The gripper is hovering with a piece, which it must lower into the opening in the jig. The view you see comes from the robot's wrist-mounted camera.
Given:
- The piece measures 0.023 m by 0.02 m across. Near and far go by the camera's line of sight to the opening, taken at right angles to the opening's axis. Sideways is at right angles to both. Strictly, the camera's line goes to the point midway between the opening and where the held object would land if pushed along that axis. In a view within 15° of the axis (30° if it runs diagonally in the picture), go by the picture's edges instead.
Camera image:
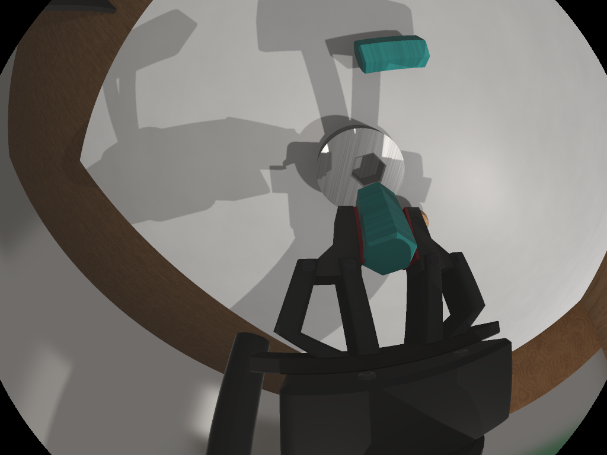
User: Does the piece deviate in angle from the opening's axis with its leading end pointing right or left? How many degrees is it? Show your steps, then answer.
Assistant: Leading end at (374, 199)
30 mm back along its center line: (384, 234)
If it were straight, that would be at (387, 232)
The difference has a component of 3.8 px left
At about 2.32 px/mm, that's 3.8 / 2.32 = 1.6 mm
Its rear end leans asin(1.6 / 30) = 3° that way, so its leading end points right
Answer: 3 degrees right
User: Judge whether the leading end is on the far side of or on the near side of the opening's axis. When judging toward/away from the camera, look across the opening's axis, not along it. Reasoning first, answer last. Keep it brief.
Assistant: Leading end at (374, 199), opening at (368, 170)
Gap along the axis ≈ 31.5 mm
Pushed straight in, it lands at (365, 178)
Its miss has a component of 5.7 px to the far side
Scale that way ≈ 1.39 px/mm
Offset = 5.7 / 1.39 = 4.1 mm
Answer: far side
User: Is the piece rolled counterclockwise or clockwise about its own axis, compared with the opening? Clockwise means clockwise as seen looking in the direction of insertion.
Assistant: counterclockwise
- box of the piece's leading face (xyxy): [357, 183, 391, 214]
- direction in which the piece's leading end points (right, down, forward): [0.13, -0.60, 0.79]
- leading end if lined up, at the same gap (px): (378, 190)
